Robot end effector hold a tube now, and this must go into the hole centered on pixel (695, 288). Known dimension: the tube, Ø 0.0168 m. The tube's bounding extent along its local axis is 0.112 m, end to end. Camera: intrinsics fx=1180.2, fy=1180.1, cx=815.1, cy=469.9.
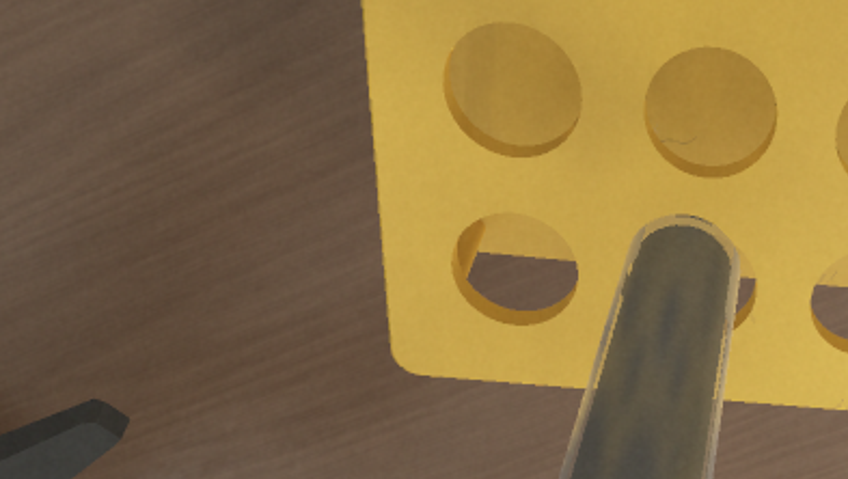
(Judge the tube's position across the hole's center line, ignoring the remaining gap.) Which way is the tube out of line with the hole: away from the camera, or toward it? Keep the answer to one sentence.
It is out of line toward the camera.
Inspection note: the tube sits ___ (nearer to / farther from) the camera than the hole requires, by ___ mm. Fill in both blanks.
Nearer to, 15.2 mm
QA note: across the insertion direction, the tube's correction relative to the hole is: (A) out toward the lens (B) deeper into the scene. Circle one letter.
B
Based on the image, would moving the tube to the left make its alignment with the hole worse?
Yes
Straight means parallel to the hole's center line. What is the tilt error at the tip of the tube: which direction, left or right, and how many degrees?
Right, 4°
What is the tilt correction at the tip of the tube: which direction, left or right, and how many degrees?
Left, 4°
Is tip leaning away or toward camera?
toward
